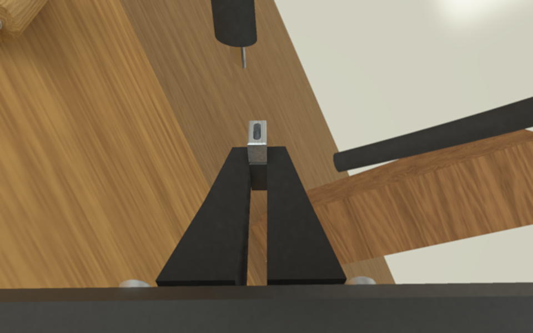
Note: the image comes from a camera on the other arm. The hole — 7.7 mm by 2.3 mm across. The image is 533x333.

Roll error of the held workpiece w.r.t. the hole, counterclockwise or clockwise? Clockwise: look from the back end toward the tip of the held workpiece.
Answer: Counterclockwise
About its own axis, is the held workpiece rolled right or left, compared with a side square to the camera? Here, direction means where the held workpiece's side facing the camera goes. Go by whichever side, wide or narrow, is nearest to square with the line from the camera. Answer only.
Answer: Right
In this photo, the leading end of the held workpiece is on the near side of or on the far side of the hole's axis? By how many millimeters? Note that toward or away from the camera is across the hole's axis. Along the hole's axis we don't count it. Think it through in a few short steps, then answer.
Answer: Tip at [238, 63], hole at [257, 131]
Gap along the axis ≈ 21.1 mm
Pushed straight in, it lands at [244, 126]
Its miss has a component of 6.0 px to the far side
Scale that way ≈ 2.13 px/mm
Offset = 6.0 / 2.13 = 2.8 mm
=> Far side, 2.8 mm
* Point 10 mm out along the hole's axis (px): [255, 104]
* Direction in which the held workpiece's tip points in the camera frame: [0.02, 0.70, 0.71]
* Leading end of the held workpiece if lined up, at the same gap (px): [253, 68]
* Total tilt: 2°
